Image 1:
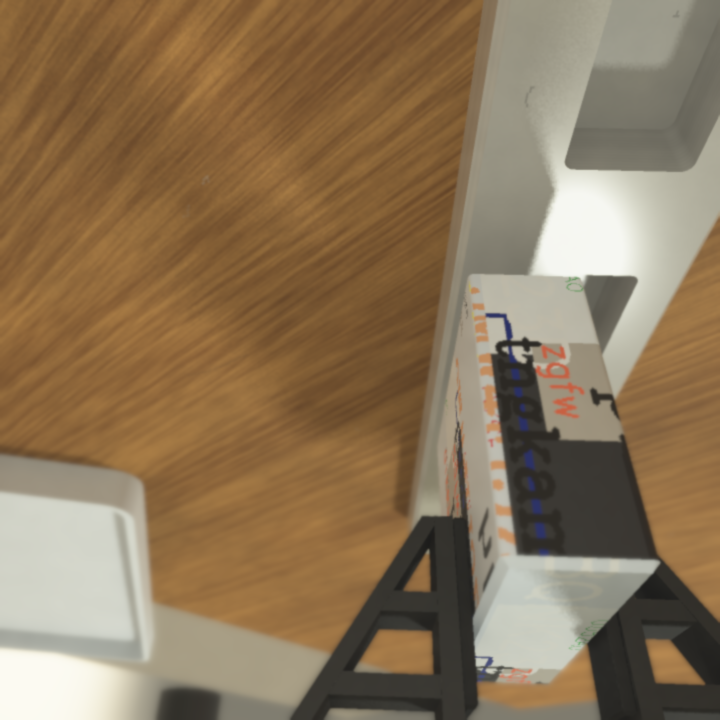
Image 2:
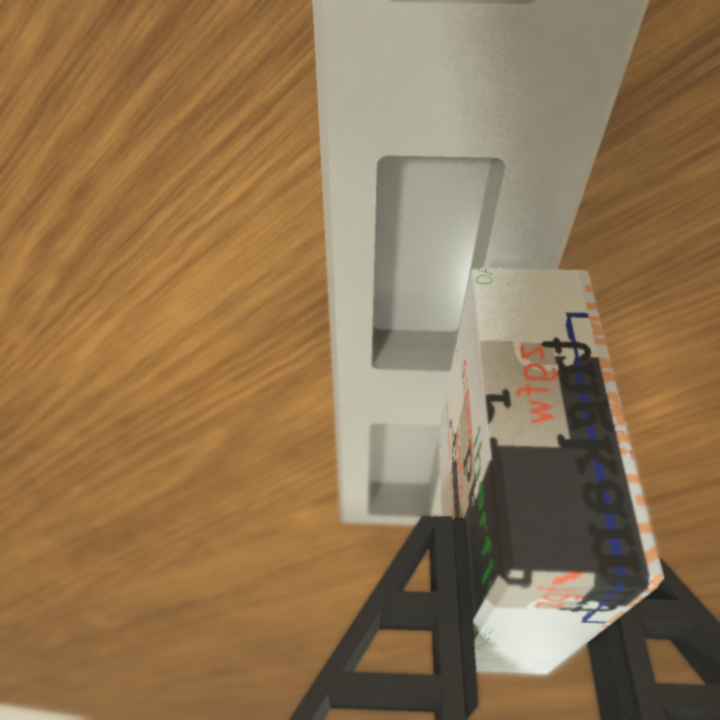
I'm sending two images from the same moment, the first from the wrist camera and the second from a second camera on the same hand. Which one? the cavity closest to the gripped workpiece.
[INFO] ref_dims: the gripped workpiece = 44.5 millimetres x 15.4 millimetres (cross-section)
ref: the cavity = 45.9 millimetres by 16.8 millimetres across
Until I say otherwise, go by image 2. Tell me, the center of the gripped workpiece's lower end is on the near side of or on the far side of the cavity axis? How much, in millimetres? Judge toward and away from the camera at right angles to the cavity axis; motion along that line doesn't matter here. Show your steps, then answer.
Image 2: leading end at [499, 362], cavity at [426, 282]
Image 1: leading end at [496, 372], cavity at [550, 365]
Let g be the gap along the axis, d the offset away from image 2's camera, and s the offset to the right in image 2
s ≈ 10.2 mm
In image 2 it looks 13.4 mm out along the axis: 0.71 g + 0.71 d - 0.05 s = 13.4
In image 1 it looks -0.3 mm out along the axis: 0.8 g - 0.59 d - 0.09 s = -0.3
Solving: g = 8.8 mm, d = 10.8 mm
Answer: far side, 10.8 mm
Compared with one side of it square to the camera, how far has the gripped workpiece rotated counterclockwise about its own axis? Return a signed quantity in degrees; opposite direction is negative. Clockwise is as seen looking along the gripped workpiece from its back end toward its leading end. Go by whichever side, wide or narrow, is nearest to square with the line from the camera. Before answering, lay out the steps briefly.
Across its leading end, its midline runs from [456, 361] to [542, 364]
Square to the camera, that would run from [456, 367] to [543, 357]
So it's rolled about 14° clockwise
Answer: -14
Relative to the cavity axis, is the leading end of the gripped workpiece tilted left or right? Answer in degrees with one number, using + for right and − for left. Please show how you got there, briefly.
Leading end at [499, 362]
30 mm back along its center line: [521, 546]
If it were straight, that would be at [523, 543]
The difference has a component of 1.3 px left
At about 7.8 px/mm, that's 1.3 / 7.8 = 0.2 mm
Its back end leans asin(0.2 / 30) = 0° that way
Answer: 0
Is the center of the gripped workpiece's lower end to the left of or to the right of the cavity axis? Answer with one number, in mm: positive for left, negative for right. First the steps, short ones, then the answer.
Leading end at [499, 362], cavity at [426, 282]
Gap along the axis ≈ 8.8 mm
Pushed straight in, it lands at [494, 322]
Its miss has a component of 63.6 px right
Scale that way ≈ 6.2 px/mm
Offset = 63.6 / 6.2 = 10.3 mm
Answer: -10.3
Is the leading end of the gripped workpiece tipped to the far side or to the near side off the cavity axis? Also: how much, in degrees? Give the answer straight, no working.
near side, 2°
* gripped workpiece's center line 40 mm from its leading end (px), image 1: [531, 626]
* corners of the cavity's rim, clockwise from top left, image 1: [531, 273], [640, 275], [564, 432], [484, 430]
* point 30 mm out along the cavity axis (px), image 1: [580, 520]
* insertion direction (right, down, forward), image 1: [0.03, -0.79, 0.62]
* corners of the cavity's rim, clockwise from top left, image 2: [377, 155], [507, 158], [461, 371], [371, 369]
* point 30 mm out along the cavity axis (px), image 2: [434, 448]
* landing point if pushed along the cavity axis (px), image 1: [491, 332]
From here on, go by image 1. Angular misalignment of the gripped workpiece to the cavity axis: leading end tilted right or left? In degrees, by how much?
left, 1°
